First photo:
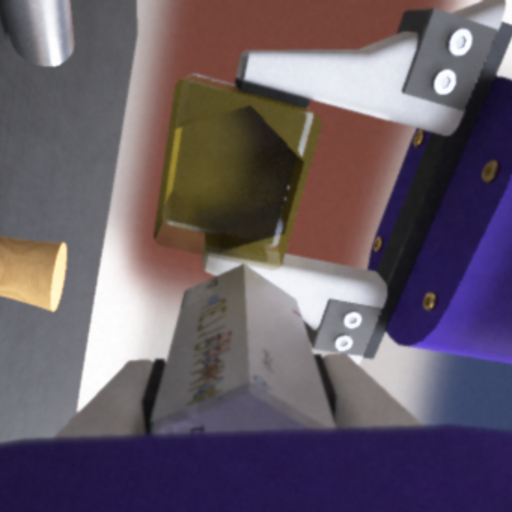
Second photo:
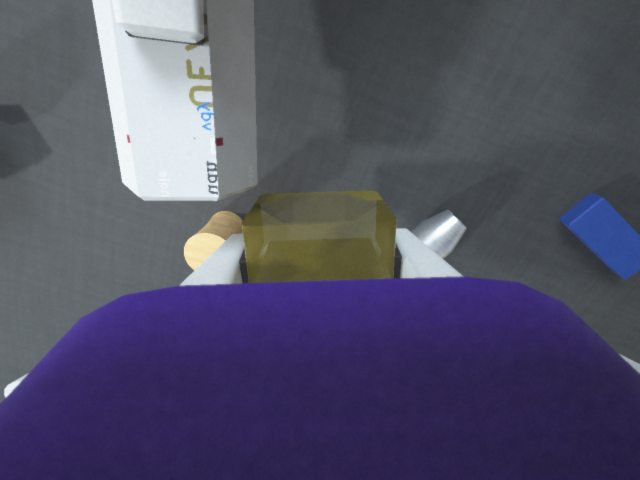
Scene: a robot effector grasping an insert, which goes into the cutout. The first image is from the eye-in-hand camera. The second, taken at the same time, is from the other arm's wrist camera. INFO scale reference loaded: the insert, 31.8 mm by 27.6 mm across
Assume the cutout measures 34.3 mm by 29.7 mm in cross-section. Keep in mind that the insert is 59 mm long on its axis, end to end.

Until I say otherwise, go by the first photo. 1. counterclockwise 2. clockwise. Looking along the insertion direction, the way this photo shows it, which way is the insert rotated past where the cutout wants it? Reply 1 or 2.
1
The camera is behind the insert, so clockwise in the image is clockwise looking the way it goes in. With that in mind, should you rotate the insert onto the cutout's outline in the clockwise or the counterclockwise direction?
Rotate it in the clockwise direction.
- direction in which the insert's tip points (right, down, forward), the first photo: [-0.04, -0.46, 0.89]
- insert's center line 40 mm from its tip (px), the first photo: [239, 408]
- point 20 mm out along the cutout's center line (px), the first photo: [231, 207]
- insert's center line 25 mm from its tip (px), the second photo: [182, 76]
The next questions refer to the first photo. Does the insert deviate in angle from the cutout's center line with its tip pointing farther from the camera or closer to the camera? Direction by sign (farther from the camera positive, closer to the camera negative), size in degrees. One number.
4
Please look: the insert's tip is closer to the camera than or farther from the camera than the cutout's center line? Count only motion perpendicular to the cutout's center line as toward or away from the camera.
farther
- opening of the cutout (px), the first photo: [233, 184]
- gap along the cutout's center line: 8.0 mm
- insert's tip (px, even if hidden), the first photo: [238, 322]
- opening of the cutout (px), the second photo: [318, 205]
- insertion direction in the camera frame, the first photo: [-0.02, -0.53, 0.85]
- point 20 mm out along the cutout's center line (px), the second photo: [316, 130]
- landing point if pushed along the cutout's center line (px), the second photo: [197, 218]
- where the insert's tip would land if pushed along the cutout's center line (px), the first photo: [239, 309]
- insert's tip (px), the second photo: [192, 187]
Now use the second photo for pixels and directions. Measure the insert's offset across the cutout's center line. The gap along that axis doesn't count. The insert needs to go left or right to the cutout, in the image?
Right
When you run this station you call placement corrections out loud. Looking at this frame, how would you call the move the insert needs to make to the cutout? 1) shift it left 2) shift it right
2
